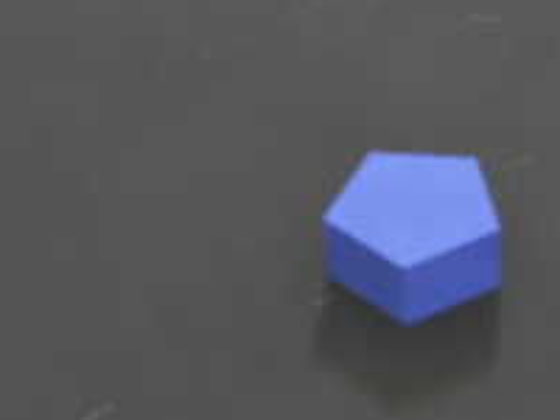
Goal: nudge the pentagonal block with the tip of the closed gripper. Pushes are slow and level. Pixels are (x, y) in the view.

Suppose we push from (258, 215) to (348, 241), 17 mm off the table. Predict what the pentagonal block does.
It slides, and turns counterclockwise by about 20° (seen from above).
